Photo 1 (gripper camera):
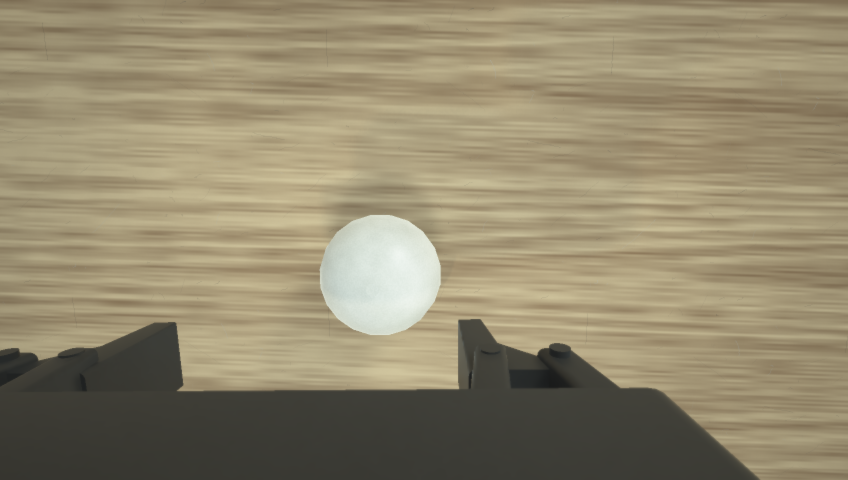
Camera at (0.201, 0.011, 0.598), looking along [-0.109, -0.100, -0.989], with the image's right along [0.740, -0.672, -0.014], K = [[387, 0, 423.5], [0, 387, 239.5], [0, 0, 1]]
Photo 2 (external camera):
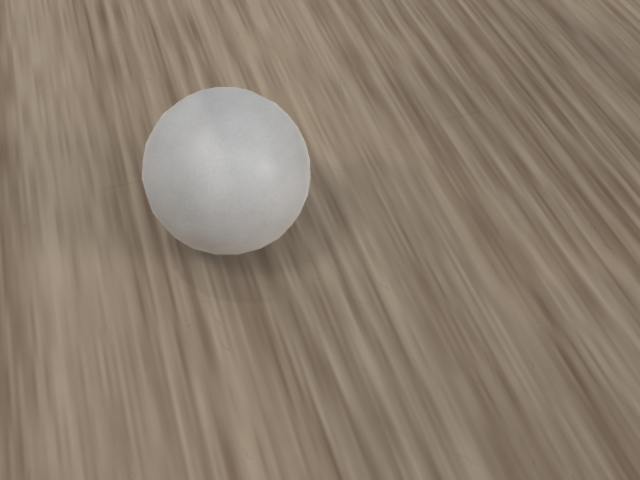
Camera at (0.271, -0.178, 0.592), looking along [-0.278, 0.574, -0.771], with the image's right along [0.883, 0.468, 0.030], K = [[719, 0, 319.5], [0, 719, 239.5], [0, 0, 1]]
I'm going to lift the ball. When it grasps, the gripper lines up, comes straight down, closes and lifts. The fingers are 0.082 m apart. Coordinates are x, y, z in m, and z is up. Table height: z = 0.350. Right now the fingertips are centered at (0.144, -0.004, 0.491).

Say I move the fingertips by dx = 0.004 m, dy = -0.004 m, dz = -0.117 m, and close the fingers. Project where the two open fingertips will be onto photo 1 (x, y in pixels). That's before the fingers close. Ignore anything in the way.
(314, 268) and (453, 267)

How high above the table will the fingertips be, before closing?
0.024 m

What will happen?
It's held firmly, and lifts cleanly.

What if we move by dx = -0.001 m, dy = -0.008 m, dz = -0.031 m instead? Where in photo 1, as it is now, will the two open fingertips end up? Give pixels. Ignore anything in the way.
(245, 334) and (463, 332)

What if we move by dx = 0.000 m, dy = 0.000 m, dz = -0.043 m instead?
(247, 307) and (450, 305)
